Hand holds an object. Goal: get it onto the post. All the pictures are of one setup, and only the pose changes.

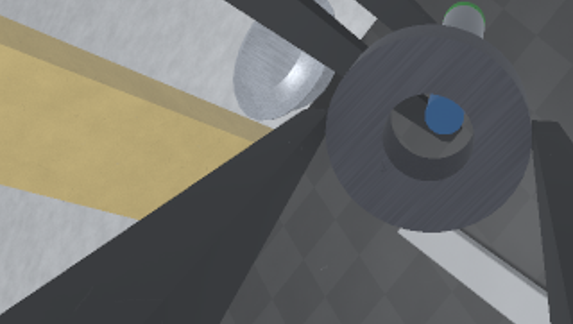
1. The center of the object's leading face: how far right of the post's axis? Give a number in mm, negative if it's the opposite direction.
-2.5
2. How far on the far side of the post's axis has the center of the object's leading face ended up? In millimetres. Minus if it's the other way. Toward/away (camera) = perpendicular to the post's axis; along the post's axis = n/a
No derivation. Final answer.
-2.5
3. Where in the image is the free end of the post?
x=444, y=116
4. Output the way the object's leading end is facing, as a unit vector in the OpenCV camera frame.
[0.04, -0.28, 0.96]
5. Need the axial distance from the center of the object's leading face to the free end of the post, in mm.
11.4 mm

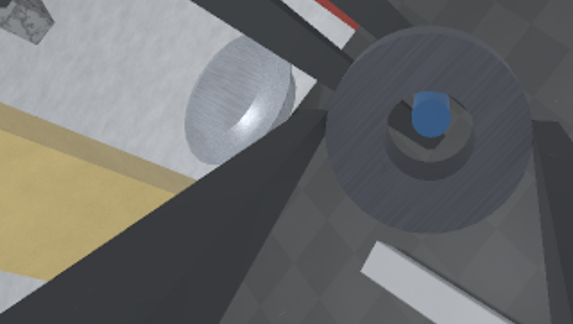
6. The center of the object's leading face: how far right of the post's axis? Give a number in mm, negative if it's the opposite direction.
-0.1
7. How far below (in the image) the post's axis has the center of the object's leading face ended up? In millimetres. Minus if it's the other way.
-2.2
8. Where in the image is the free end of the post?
x=431, y=118
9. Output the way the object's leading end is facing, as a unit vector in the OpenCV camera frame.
[-0.04, -0.21, 0.98]
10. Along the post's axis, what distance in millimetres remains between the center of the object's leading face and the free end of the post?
Unclear when looking along the axis: about 2 to 23 mm. A look from the side would help.

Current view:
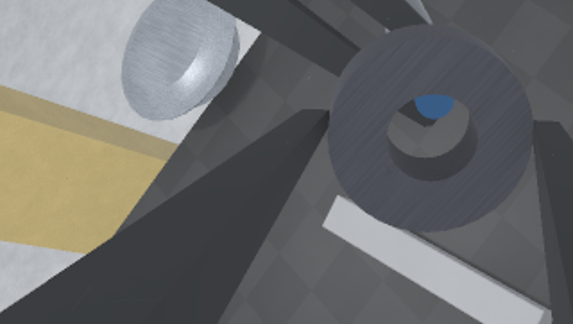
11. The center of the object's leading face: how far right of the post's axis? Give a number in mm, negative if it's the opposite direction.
-3.3
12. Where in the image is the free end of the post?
x=434, y=100
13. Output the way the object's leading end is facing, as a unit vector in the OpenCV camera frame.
[-0.14, -0.29, 0.94]
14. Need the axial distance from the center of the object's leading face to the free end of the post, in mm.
11.4 mm

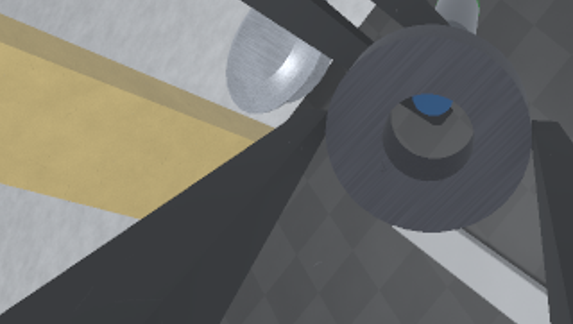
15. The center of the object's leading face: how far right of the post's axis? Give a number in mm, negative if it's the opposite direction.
1.5
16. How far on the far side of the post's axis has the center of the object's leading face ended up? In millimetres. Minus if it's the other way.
4.7
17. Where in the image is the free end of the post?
x=432, y=96
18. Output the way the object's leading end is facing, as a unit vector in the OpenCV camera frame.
[0.04, -0.28, 0.96]
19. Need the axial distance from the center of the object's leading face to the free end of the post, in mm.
2.6 mm

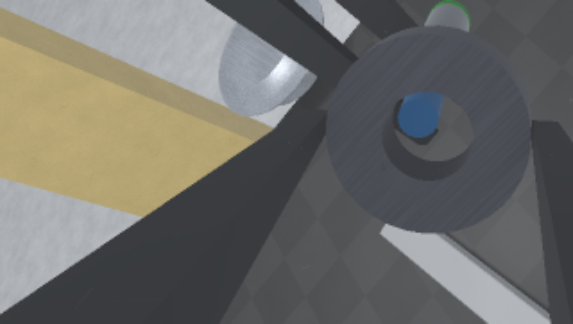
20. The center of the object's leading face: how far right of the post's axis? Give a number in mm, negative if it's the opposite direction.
4.2
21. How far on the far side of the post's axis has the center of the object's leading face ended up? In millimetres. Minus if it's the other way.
-2.0
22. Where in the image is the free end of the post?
x=418, y=118
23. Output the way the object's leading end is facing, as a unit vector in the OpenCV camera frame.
[0.08, -0.23, 0.97]
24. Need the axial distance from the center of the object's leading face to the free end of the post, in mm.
3.7 mm

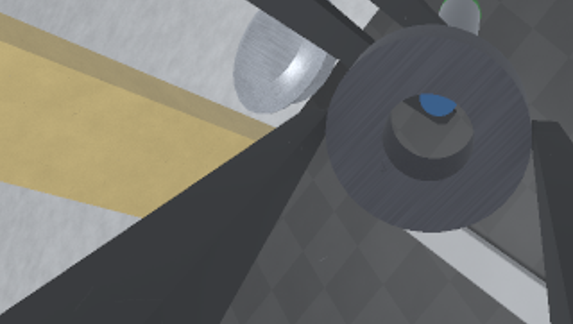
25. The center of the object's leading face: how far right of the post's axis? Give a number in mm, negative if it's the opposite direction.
0.0
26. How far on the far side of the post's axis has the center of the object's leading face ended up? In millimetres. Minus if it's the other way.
0.0
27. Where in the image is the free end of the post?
x=438, y=98
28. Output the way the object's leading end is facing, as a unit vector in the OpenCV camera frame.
[0.04, -0.28, 0.96]
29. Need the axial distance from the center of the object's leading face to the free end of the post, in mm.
17.8 mm

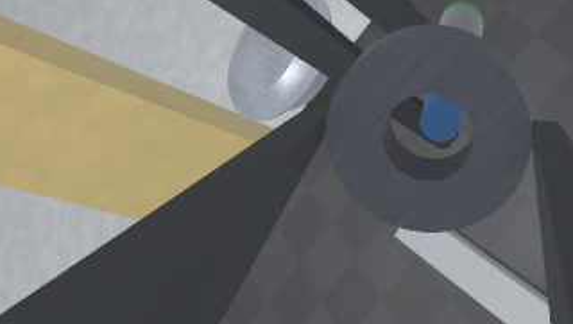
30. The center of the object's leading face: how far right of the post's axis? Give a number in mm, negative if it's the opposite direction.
-1.9
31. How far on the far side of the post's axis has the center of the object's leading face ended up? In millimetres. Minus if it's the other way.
-1.3
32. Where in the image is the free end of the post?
x=440, y=122
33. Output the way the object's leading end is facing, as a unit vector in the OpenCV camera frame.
[0.04, -0.28, 0.96]
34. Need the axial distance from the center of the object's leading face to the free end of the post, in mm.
1.8 mm
